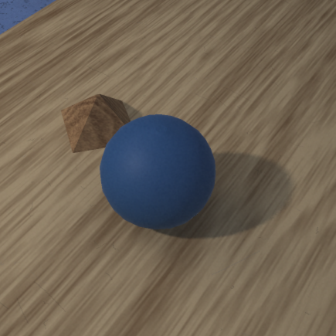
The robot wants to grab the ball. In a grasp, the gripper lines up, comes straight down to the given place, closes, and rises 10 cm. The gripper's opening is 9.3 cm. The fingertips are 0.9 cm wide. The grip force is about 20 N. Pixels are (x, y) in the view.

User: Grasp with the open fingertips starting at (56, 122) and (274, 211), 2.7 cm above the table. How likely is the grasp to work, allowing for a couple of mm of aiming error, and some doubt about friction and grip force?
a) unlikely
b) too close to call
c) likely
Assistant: c
